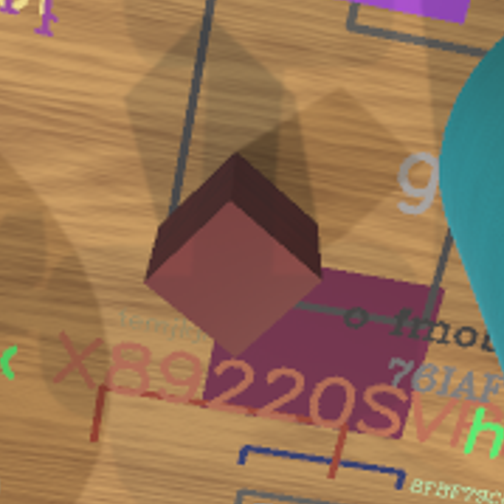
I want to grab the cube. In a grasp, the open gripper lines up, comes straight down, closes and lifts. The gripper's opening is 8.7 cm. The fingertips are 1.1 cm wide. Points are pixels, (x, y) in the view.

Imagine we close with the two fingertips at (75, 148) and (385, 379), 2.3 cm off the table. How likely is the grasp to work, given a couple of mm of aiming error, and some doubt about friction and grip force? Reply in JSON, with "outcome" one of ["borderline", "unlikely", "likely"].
{"outcome": "likely"}
